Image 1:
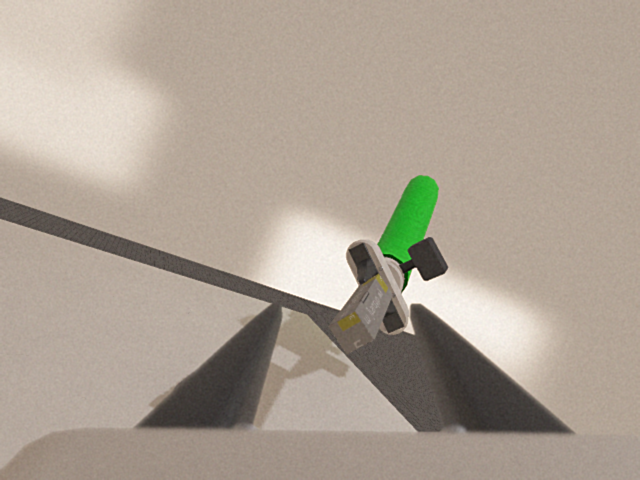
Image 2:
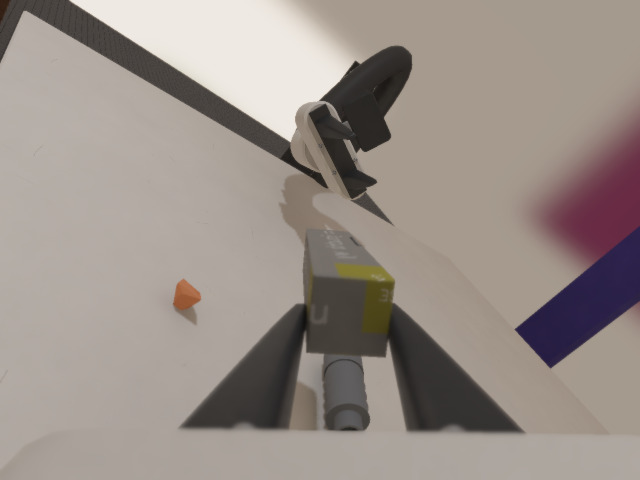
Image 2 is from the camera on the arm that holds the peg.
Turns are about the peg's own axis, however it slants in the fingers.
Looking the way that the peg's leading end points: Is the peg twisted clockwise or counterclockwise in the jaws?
clockwise
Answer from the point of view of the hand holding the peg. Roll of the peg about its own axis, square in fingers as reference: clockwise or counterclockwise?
clockwise
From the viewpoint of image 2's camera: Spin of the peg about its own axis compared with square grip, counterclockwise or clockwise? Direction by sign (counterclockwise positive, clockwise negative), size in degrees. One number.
-6.5
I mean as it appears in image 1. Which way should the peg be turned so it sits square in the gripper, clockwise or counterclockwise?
clockwise
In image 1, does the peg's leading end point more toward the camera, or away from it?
toward
